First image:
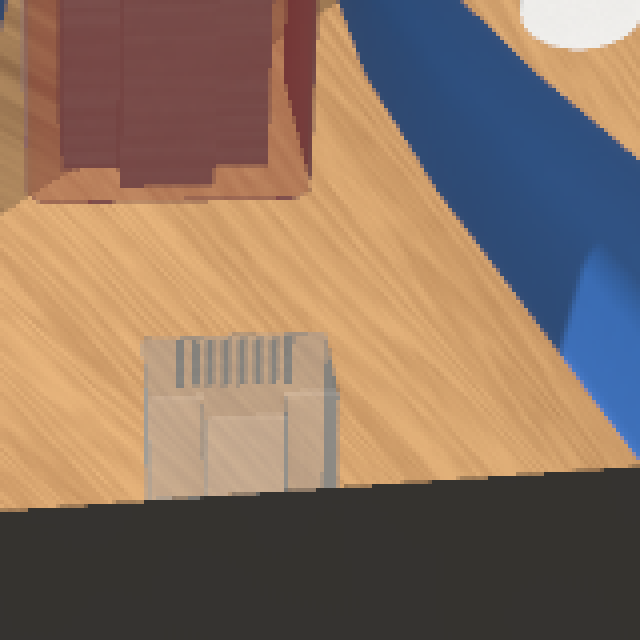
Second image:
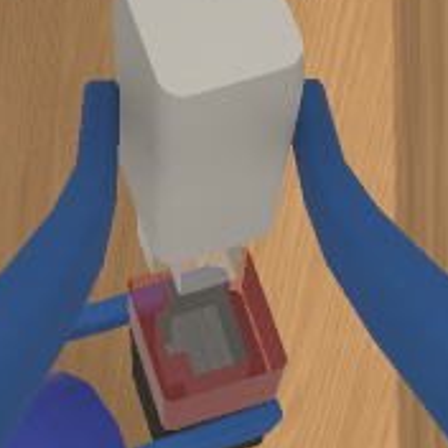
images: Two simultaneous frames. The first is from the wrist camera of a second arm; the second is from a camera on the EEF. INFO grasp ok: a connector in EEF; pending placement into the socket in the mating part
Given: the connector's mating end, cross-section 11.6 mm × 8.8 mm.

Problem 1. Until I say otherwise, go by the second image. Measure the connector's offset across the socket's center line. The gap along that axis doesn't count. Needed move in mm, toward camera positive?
4 mm
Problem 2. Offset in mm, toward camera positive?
-4 mm
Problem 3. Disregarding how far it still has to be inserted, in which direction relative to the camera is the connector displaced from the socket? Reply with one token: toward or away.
away
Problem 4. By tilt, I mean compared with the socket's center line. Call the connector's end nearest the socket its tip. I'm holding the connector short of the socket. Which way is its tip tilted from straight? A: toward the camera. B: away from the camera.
A
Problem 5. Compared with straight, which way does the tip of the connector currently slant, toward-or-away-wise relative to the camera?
Toward the camera
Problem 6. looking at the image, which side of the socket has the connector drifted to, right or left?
left
